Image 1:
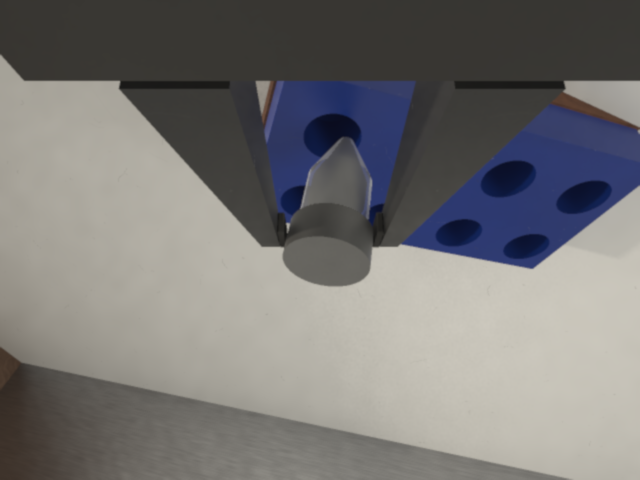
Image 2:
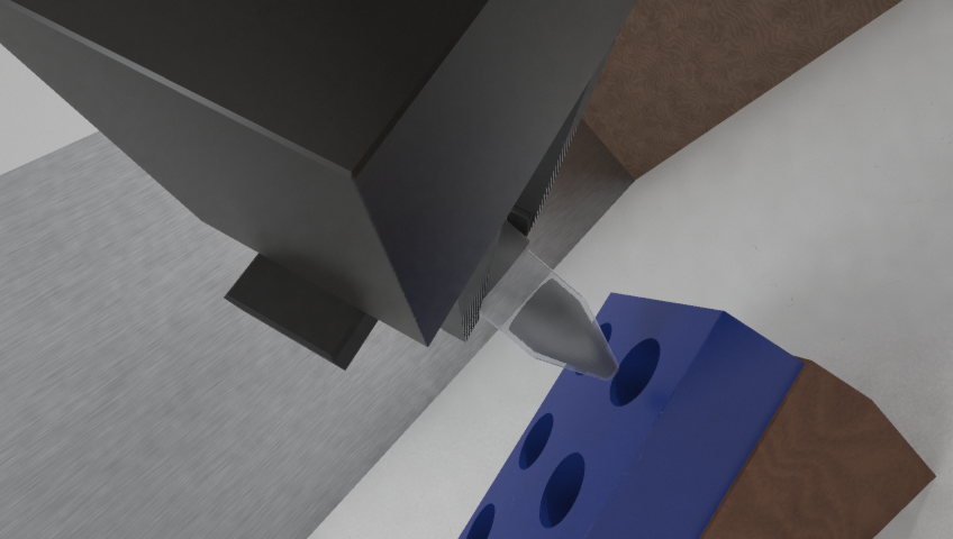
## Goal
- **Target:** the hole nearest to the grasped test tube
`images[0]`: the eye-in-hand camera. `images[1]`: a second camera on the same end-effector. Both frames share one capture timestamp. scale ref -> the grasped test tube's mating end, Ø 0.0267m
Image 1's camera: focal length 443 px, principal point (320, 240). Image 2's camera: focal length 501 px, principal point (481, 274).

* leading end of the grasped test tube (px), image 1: (346, 143)
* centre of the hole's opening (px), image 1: (332, 137)
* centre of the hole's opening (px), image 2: (633, 371)
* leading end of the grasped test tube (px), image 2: (612, 373)
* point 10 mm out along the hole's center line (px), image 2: (610, 356)
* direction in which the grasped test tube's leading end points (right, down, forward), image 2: [0.76, 0.65, 0.03]
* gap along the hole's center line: 8.7 mm
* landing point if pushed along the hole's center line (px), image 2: (633, 386)
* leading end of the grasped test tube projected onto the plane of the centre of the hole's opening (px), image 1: (345, 130)
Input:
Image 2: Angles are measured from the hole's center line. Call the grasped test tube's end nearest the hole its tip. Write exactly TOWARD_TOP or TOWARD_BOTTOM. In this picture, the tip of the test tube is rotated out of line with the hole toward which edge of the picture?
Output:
TOWARD_BOTTOM
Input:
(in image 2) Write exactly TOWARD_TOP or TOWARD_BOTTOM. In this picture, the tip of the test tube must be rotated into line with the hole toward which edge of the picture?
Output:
TOWARD_TOP
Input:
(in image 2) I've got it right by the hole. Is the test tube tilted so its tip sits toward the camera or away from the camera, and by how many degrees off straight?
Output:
Tip toward the camera, 3°
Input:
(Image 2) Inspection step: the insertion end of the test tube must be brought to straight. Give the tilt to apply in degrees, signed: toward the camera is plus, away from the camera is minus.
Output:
-3°
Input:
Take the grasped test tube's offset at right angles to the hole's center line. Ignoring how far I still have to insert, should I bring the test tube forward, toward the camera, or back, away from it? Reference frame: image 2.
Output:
I should bring it back.
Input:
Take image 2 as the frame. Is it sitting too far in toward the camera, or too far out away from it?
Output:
Too far in toward the camera
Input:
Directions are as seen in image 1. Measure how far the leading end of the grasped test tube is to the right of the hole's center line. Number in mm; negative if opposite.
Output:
+6.2
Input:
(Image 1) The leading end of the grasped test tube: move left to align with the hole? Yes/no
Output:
yes
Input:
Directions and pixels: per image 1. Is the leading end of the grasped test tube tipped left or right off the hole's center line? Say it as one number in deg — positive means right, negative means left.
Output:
+8
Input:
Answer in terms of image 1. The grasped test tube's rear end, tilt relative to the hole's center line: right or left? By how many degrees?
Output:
left, 8 degrees
